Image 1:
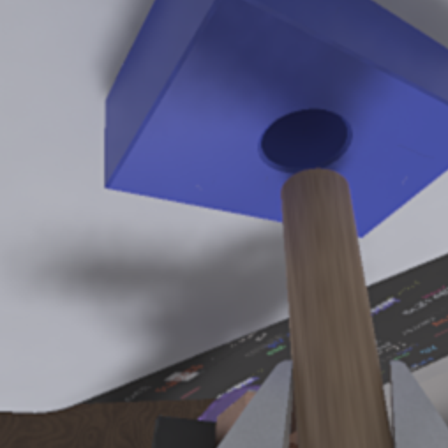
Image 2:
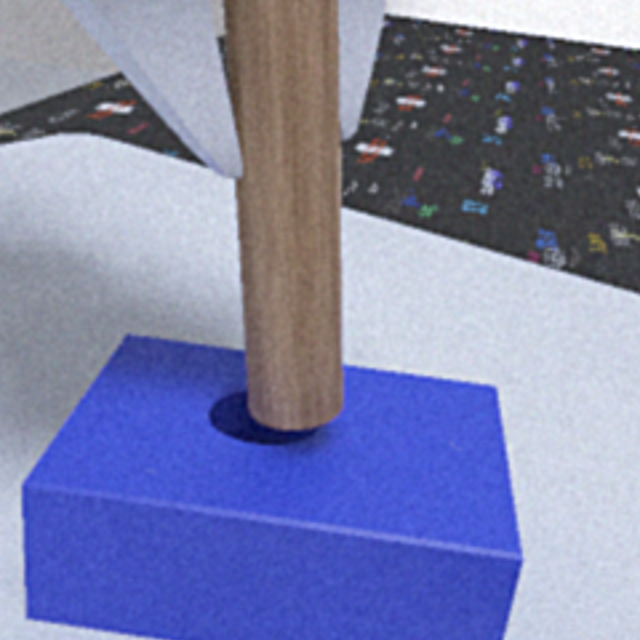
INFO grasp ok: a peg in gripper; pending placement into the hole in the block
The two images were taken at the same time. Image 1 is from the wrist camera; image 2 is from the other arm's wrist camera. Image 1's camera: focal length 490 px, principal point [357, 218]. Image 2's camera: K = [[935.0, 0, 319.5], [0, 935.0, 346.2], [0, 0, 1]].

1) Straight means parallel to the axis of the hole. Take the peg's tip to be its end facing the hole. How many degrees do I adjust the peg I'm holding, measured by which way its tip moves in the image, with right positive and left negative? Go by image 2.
-7°
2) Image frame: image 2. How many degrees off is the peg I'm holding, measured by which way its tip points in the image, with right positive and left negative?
7°
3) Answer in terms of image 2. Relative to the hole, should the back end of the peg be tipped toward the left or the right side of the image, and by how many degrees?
Toward the right side, 7 degrees
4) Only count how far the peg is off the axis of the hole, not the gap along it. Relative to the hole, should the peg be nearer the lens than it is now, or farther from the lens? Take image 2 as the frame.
Farther
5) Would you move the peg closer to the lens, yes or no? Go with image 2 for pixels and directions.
No
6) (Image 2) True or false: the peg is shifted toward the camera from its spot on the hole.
True
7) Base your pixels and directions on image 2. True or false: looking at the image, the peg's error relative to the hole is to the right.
True
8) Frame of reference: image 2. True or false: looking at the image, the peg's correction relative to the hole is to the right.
False
